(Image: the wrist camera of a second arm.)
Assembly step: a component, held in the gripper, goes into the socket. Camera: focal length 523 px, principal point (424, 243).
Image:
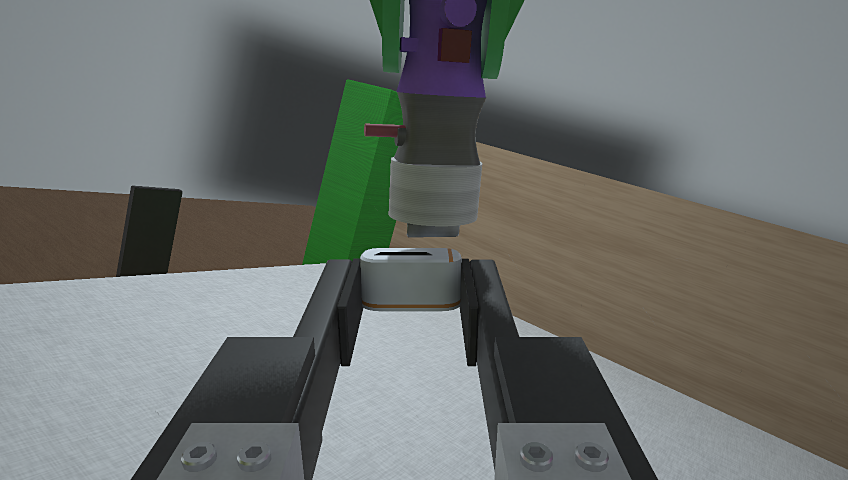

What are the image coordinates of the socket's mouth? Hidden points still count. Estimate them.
(403, 253)
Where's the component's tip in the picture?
(431, 235)
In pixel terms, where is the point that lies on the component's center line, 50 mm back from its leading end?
(443, 68)
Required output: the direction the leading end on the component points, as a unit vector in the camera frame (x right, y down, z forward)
[-0.06, 0.95, 0.30]
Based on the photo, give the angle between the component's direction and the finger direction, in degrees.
0 degrees
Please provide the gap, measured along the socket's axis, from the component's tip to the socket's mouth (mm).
4.5 mm
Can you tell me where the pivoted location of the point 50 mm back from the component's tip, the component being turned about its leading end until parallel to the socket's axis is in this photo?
(432, 69)
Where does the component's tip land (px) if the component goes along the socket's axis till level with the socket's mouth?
(431, 249)
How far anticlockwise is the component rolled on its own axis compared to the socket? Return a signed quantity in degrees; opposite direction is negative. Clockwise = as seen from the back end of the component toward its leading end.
14
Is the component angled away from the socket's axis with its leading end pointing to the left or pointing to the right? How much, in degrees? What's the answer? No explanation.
left, 3 degrees
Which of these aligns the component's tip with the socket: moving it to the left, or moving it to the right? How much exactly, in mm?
left, 8.9 mm
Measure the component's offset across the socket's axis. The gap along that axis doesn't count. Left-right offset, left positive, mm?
-8.9 mm
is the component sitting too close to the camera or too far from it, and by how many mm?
too far from the camera, 5.3 mm
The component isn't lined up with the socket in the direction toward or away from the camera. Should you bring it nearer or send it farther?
Nearer
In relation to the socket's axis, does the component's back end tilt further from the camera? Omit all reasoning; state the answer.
no
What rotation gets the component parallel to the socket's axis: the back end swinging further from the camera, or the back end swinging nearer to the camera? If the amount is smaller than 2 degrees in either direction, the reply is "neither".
further
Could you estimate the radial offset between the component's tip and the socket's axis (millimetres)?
10.3 mm
